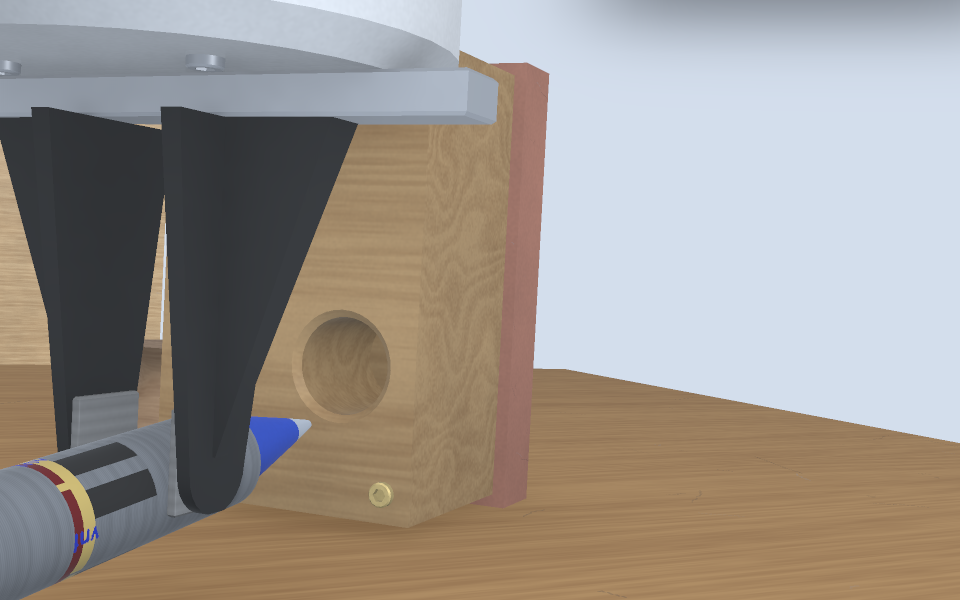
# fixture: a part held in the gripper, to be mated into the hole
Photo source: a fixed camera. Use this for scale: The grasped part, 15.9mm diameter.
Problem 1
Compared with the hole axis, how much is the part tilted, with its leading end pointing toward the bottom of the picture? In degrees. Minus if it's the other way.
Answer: -5
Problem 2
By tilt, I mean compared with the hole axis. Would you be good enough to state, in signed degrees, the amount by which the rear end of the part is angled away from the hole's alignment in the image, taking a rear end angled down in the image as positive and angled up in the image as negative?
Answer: +5°
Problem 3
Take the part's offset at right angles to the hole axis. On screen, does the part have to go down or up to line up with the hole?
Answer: Up
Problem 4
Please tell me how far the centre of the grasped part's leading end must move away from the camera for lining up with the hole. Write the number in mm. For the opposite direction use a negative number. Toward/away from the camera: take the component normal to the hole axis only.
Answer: -2
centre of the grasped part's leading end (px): (307, 424)
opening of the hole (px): (340, 366)
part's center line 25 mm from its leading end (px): (226, 453)
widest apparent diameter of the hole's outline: 99 px
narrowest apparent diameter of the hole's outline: 85 px
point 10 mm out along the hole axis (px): (312, 369)
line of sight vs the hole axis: 30 deg
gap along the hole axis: 10 mm
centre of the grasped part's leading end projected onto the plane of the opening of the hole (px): (336, 418)
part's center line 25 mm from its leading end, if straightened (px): (224, 439)
